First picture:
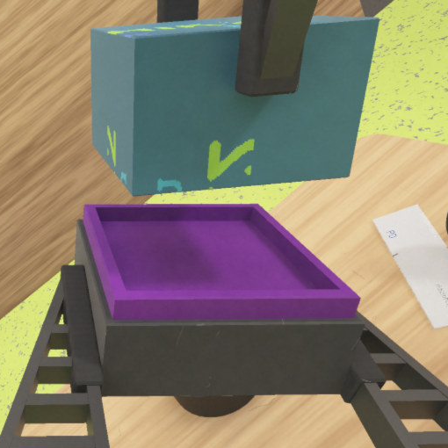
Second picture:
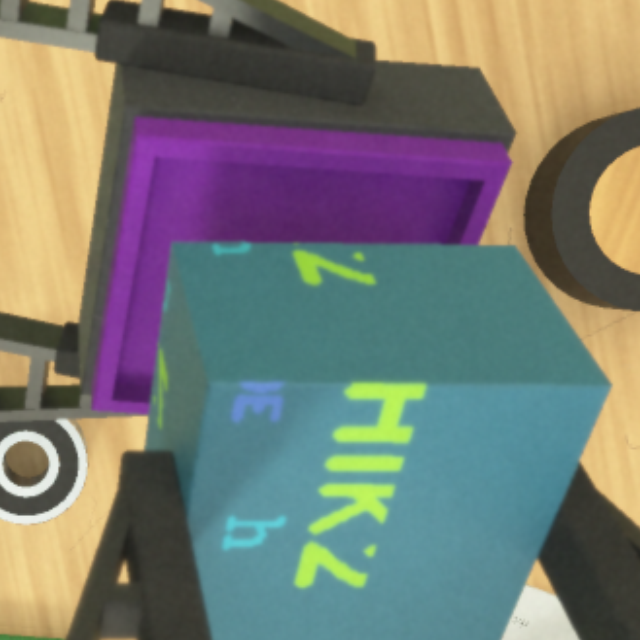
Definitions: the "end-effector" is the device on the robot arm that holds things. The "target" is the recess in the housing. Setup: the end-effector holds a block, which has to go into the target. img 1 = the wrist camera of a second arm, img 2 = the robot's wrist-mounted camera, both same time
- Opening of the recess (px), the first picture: (199, 242)
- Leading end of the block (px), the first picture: (201, 159)
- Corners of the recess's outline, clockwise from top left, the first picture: (95, 207), (253, 206), (340, 289), (126, 290)
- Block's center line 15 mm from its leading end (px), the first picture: (206, 87)
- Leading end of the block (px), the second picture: (311, 379)
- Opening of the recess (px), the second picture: (282, 300)
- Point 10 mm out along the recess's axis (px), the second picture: (293, 345)
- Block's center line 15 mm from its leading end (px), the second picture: (340, 457)
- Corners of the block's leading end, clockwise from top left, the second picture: (171, 240), (514, 244), (428, 496), (137, 494)
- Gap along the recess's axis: 20.1 mm
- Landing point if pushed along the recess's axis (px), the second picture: (287, 283)
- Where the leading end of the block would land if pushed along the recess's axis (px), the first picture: (187, 242)
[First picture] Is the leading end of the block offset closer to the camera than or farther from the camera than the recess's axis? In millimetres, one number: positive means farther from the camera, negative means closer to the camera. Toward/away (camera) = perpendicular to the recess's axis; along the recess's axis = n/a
-1.0
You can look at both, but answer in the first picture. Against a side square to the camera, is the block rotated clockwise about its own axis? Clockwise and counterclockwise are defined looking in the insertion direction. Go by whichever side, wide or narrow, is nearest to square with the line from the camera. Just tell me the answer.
No
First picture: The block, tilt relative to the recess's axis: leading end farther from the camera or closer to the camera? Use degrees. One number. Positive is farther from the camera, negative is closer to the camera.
-1
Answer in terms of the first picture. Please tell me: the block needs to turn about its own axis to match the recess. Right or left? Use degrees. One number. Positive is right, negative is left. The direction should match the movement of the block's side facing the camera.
-2
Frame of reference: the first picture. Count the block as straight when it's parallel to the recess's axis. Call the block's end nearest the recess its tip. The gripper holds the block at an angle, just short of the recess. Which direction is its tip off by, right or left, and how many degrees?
Right, 5 degrees
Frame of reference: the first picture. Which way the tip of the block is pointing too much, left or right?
It points too much to the right.
